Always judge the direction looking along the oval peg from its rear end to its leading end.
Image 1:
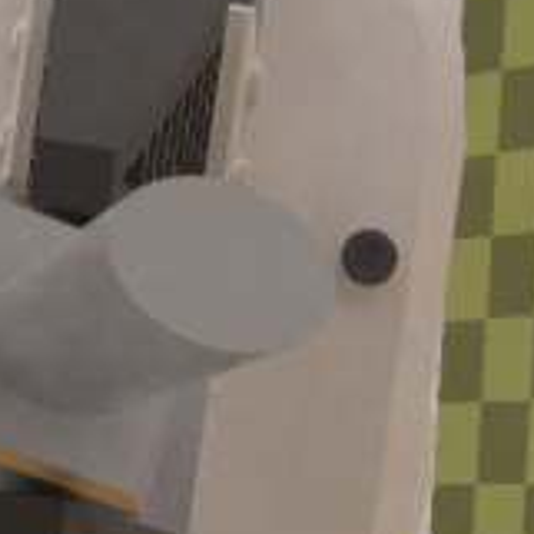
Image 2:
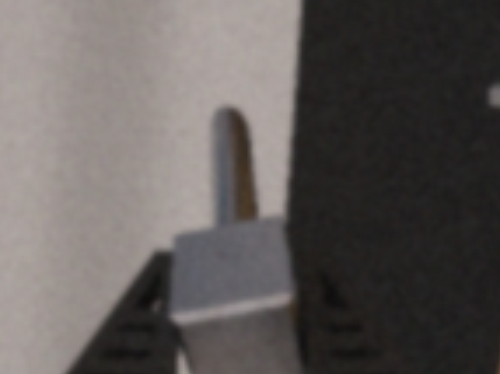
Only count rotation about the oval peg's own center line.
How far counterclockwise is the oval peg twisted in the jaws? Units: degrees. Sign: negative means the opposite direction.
+12
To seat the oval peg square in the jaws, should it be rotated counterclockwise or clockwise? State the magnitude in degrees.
12° clockwise
